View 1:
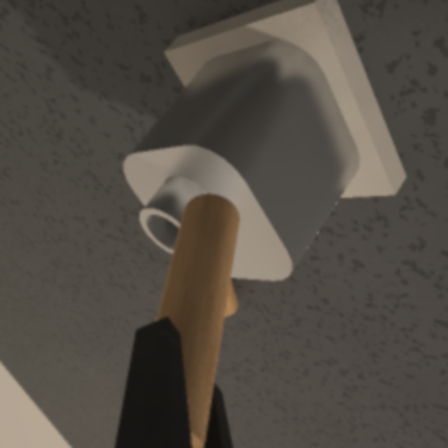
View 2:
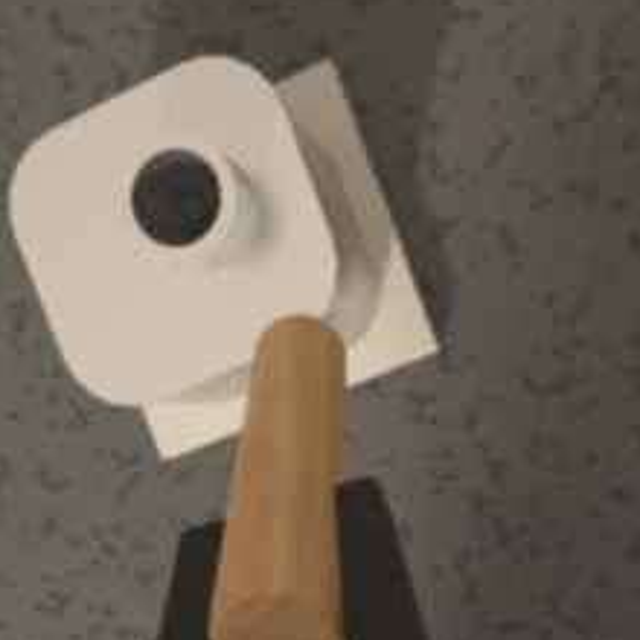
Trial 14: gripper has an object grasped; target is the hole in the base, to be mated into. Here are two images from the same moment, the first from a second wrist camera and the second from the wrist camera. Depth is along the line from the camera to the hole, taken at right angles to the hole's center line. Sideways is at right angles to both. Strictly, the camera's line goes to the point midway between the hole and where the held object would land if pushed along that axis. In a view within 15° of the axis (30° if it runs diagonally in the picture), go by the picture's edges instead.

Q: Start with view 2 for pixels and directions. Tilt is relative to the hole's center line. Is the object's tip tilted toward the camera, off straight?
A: No.

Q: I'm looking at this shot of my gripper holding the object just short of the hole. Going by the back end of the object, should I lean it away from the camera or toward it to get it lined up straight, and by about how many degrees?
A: Away from the camera, 20°

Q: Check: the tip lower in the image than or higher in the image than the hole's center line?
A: Lower

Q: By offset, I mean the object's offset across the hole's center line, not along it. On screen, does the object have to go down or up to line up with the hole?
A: Up

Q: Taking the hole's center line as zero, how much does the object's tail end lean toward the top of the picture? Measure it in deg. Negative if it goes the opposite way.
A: -21

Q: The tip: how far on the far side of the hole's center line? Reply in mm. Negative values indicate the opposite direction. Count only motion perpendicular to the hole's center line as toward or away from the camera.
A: -25.3

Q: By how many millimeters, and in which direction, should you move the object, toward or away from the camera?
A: 25.3 mm away from the camera
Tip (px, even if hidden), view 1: (211, 215)
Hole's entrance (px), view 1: (167, 233)
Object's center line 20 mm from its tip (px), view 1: (198, 278)
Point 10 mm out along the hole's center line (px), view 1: (145, 262)
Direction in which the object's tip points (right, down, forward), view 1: [0.14, -0.78, 0.61]
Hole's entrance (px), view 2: (175, 198)
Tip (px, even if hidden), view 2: (300, 354)
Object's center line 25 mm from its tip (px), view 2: (293, 446)
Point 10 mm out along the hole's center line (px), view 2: (149, 184)
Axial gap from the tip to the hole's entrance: 4.1 mm
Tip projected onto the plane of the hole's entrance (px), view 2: (307, 355)
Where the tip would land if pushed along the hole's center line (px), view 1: (221, 202)

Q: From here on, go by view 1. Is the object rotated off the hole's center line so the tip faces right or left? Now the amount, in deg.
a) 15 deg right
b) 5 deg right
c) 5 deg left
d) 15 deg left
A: d

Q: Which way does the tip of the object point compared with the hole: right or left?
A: Left

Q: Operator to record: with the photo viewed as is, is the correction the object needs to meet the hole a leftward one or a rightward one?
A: Leftward

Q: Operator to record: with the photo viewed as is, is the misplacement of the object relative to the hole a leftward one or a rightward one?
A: Rightward
